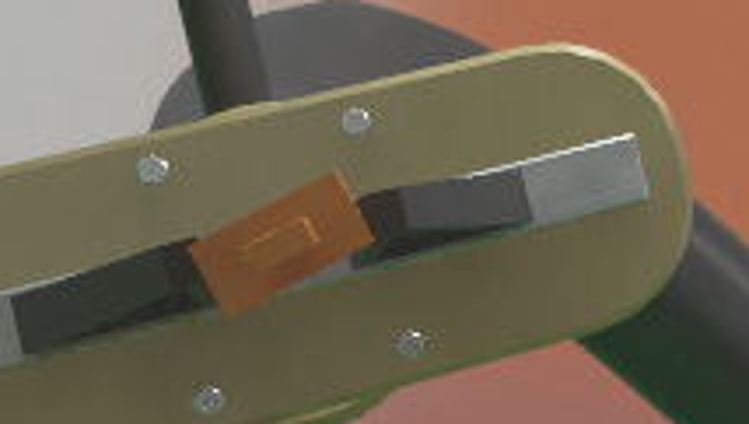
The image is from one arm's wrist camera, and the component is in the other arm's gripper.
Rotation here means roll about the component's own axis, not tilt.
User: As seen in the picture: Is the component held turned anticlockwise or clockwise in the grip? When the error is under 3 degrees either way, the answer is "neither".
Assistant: anticlockwise
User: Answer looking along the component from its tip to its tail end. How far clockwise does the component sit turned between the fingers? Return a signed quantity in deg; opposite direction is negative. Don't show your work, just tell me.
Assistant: -15
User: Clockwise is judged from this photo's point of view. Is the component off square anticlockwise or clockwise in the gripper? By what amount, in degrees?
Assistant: 15 degrees anticlockwise
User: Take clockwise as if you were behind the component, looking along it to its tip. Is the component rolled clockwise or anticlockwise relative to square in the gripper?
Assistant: clockwise
